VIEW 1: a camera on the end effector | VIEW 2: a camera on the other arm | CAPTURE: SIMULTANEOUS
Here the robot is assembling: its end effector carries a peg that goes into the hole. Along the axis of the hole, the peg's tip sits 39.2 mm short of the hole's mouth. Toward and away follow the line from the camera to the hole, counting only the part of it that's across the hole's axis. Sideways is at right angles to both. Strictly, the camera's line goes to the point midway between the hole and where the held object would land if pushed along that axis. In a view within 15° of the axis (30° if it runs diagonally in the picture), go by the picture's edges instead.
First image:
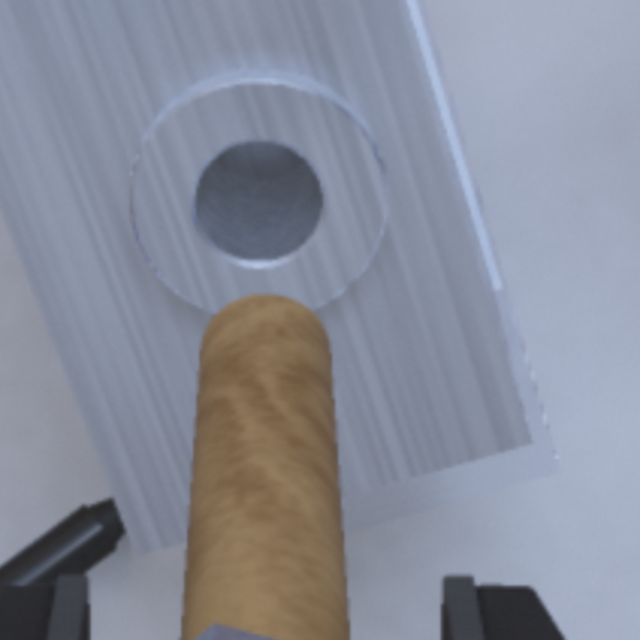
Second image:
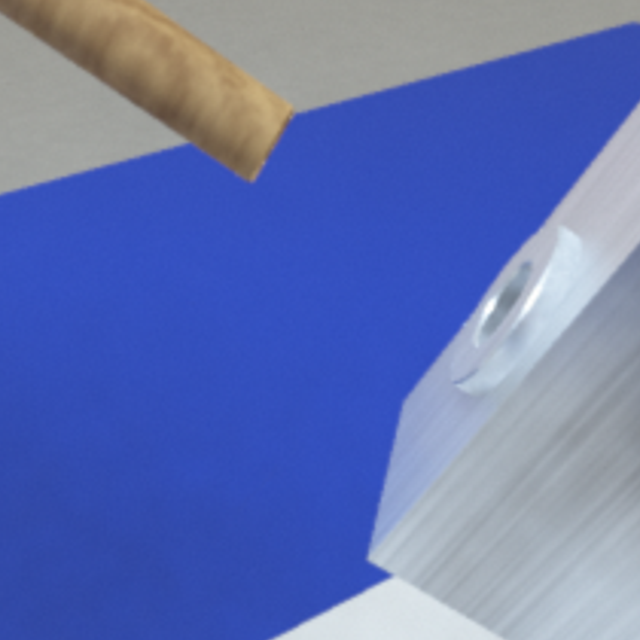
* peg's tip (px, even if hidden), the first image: (265, 351)
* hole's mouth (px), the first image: (258, 203)
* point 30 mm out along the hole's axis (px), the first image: (257, 312)
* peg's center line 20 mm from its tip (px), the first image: (265, 450)
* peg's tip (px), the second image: (274, 147)
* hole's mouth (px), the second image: (502, 302)
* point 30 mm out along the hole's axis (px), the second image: (332, 183)
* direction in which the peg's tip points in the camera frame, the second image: [0.82, 0.49, 0.31]
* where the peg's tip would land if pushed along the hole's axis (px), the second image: (501, 305)
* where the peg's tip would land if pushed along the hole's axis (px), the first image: (265, 203)
